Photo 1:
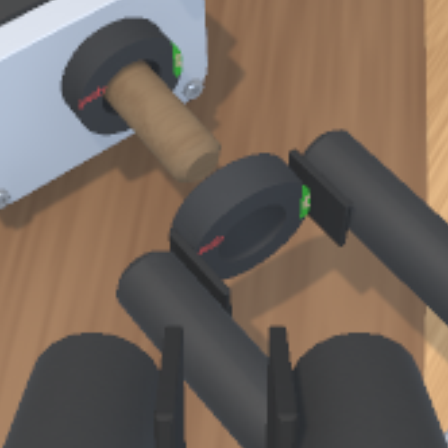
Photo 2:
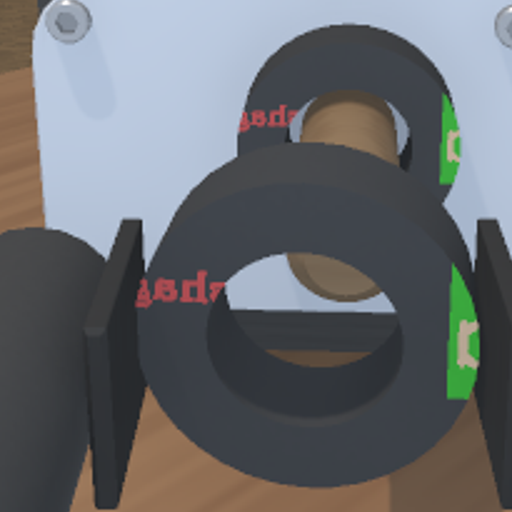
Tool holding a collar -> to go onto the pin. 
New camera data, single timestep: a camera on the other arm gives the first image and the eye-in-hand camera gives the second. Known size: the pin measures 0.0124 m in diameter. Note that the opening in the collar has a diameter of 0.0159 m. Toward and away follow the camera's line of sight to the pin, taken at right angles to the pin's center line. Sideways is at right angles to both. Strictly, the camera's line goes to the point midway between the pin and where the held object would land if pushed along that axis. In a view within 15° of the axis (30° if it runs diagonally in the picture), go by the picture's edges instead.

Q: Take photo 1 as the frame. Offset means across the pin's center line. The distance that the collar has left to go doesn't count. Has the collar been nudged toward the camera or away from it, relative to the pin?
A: Toward it
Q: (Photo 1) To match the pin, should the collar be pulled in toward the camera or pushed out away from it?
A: Pushed out
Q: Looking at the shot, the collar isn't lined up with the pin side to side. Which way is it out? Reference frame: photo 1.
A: Left
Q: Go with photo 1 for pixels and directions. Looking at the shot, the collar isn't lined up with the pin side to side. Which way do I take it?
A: Right
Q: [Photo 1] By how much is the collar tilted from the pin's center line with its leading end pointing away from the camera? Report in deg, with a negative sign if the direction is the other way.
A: +1
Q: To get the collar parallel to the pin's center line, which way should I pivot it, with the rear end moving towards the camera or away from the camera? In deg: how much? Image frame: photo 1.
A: Away, 1°
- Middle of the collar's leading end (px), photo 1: (229, 203)
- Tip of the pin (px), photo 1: (202, 166)
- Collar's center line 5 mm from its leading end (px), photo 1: (242, 221)
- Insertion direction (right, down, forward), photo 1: [-0.59, -0.65, 0.47]
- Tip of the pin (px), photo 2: (345, 258)
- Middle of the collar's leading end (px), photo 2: (315, 288)
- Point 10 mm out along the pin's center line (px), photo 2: (344, 311)
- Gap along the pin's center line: 13 mm
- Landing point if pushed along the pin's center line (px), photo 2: (320, 220)
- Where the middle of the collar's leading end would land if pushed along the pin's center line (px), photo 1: (191, 161)
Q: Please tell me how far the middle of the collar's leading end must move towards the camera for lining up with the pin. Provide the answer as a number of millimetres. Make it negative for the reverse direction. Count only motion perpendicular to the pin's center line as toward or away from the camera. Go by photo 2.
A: -4
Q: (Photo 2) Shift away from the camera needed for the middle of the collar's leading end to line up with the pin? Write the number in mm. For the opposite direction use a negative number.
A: +4
